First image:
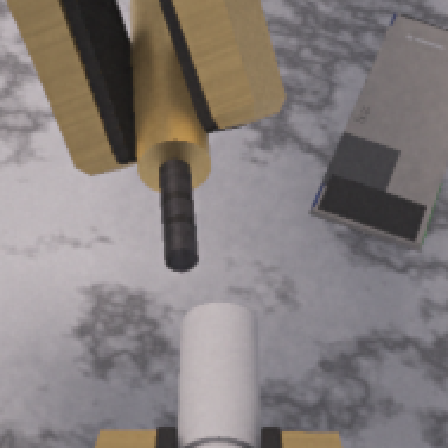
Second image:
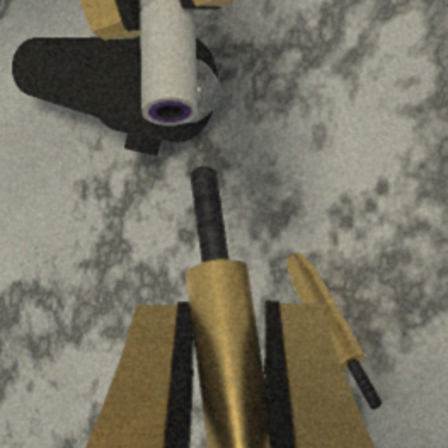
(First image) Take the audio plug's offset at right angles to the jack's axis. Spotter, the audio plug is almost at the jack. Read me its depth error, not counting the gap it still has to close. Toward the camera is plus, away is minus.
-1.5 mm
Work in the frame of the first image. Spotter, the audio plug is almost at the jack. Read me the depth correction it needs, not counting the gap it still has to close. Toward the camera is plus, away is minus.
+1.5 mm
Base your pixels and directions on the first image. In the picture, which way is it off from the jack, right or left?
left
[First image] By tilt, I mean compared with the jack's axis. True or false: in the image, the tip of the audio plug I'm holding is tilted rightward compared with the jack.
True
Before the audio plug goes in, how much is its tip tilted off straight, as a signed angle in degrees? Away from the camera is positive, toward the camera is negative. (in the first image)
-3°
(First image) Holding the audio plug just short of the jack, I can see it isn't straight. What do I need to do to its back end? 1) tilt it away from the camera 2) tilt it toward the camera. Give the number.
2
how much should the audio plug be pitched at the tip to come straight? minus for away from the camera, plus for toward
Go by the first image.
-3°
